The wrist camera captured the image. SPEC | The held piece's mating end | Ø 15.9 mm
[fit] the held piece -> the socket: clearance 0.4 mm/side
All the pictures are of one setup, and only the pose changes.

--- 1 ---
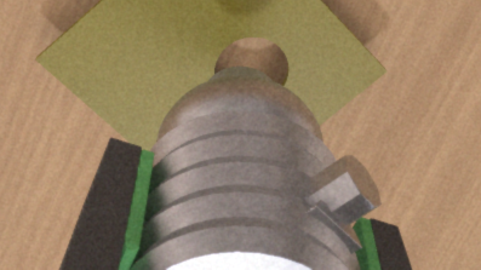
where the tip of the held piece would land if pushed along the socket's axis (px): (235, 67)
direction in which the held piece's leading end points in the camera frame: [0.00, -0.40, 0.92]
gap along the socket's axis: 13 mm

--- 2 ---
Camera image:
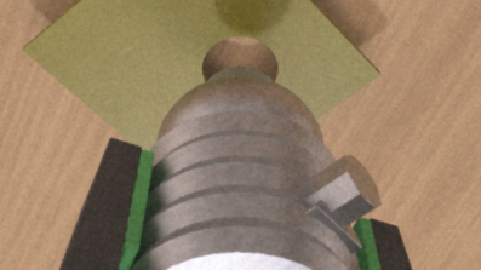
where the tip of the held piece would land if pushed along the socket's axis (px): (240, 69)
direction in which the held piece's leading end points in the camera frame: [0.00, -0.40, 0.92]
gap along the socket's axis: 10 mm

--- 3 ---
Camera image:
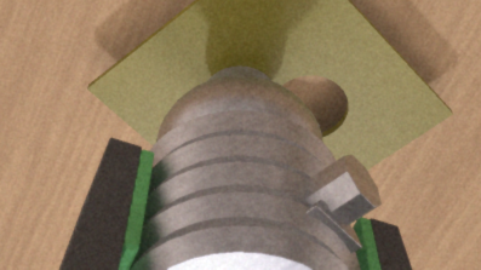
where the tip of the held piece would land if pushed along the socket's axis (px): (239, 86)
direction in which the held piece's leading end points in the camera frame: [0.00, -0.40, 0.92]
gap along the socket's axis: 4 mm

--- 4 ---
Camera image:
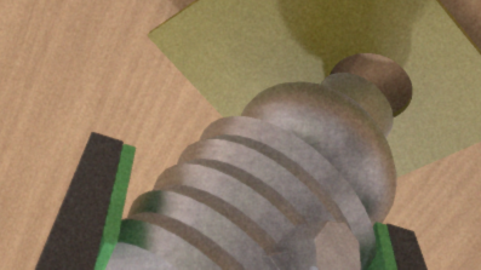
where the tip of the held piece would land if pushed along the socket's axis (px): (359, 92)
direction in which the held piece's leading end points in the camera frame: [0.57, -0.44, 0.69]
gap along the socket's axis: 4 mm
